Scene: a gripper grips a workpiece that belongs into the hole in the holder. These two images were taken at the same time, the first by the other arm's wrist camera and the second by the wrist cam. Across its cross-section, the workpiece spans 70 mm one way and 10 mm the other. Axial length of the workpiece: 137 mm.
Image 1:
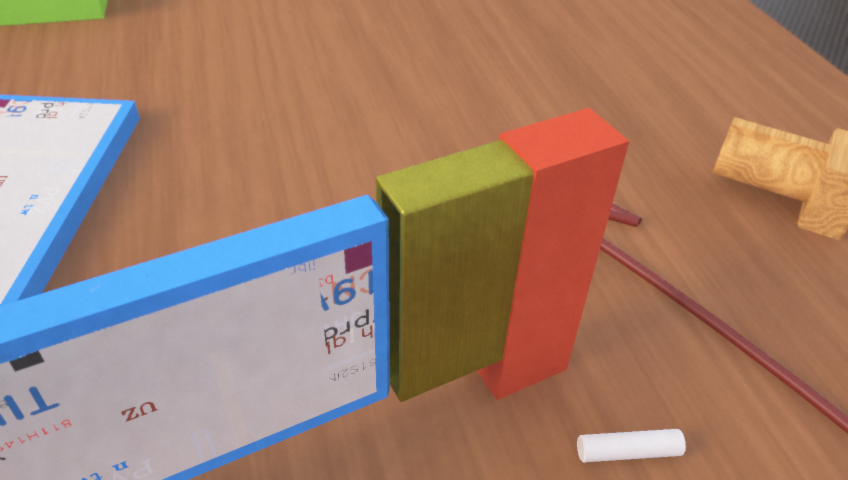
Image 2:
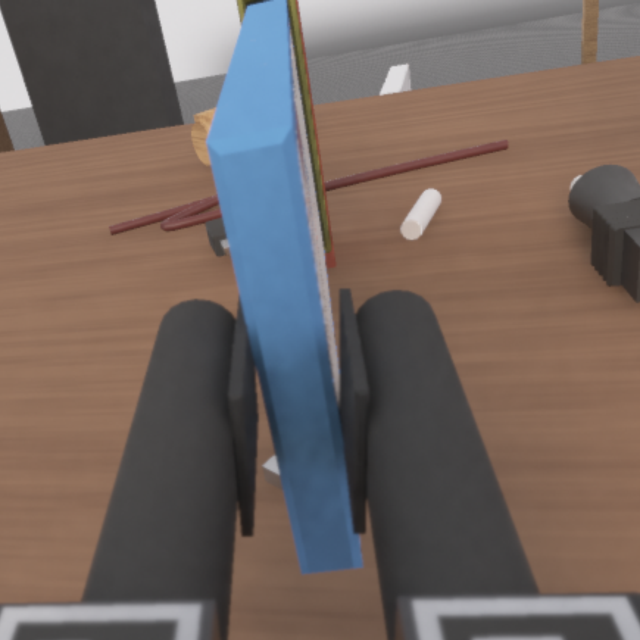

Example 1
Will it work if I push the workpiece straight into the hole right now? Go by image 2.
Yes. It's lined up and straight, so guide it straight in.
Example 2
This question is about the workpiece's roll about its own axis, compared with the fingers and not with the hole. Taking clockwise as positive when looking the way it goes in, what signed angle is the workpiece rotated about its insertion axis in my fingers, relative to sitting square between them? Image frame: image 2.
-7°
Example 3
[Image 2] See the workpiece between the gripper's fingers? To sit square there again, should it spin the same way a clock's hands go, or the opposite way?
It should spin the same way as a clock's hands, by 7°.
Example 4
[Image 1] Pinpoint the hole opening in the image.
(389, 301)
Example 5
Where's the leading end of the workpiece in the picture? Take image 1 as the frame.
(383, 305)
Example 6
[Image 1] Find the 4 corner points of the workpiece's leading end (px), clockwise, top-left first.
(375, 201), (388, 219), (389, 388), (379, 371)
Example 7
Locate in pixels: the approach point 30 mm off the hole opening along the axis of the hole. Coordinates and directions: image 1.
(281, 340)
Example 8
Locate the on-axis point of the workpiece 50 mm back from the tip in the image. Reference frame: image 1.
(196, 373)
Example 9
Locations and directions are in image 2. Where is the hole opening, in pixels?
(287, 135)
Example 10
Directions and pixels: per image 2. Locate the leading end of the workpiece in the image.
(288, 136)
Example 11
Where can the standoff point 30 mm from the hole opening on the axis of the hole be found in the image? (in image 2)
(288, 164)
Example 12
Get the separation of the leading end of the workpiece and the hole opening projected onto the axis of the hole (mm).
1.8 mm
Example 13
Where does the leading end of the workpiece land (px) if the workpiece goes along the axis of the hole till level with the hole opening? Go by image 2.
(288, 135)
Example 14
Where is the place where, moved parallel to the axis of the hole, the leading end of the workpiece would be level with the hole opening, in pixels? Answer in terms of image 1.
(389, 302)
